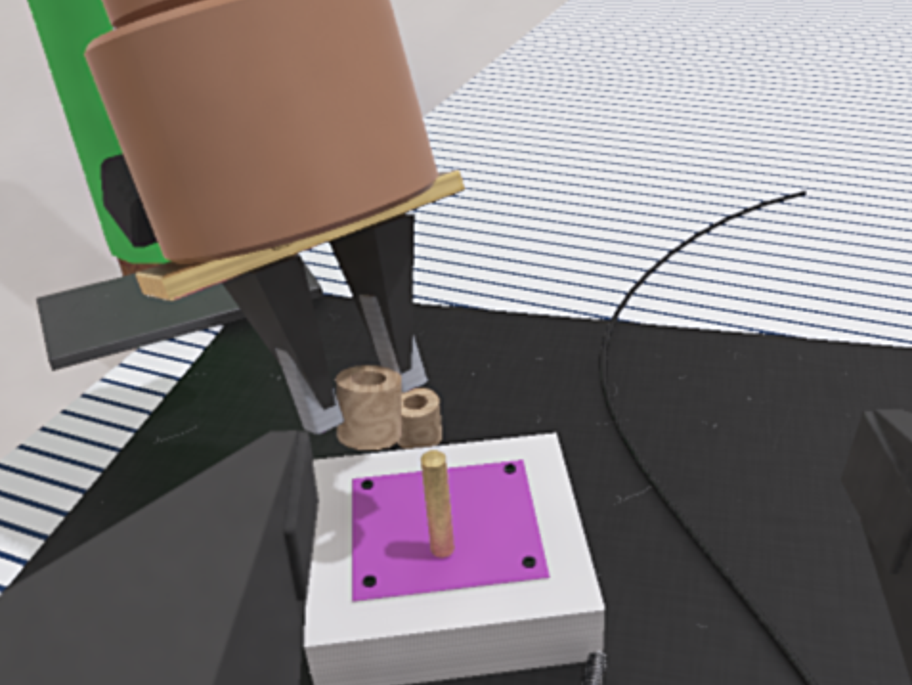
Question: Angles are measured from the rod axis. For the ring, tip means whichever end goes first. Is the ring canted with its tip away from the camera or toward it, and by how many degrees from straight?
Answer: Tip toward the camera, 11°
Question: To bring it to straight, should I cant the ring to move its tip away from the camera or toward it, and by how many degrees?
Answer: Tip away from the camera, 11°
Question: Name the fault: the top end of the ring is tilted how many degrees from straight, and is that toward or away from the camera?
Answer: 11 degrees away from the camera
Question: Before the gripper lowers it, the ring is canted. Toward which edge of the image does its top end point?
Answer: Right
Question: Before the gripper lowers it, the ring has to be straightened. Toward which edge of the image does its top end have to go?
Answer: Left
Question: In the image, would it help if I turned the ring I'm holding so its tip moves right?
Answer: Yes
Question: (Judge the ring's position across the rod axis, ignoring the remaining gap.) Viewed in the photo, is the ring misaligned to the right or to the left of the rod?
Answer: Left
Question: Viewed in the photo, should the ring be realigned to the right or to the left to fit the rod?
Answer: Right
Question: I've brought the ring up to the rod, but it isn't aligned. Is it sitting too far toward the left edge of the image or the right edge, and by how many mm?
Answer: The left edge, 17.1 mm
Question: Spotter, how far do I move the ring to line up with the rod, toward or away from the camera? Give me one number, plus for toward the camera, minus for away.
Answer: +8.4 mm
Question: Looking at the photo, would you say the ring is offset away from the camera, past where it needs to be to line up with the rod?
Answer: Yes
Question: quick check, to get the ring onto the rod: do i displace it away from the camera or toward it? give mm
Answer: toward the camera, 8.4 mm
